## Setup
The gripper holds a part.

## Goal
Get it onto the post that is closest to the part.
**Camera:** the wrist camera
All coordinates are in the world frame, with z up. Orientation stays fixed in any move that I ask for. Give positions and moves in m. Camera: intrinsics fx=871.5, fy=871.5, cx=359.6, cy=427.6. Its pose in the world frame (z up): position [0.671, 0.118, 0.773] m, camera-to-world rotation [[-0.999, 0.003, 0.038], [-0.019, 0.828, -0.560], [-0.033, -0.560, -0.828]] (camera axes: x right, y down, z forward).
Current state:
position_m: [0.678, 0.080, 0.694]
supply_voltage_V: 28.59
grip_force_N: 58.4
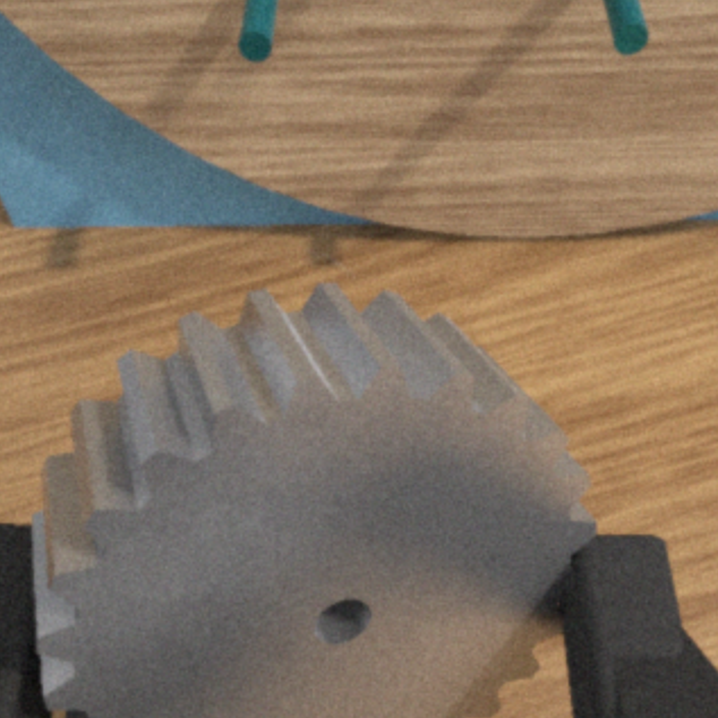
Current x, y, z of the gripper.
[0.678, 0.080, 0.694]
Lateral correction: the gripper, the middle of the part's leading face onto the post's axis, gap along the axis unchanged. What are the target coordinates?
[0.688, 0.080, 0.697]
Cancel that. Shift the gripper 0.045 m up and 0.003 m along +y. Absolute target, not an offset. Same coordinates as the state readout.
[0.678, 0.083, 0.739]
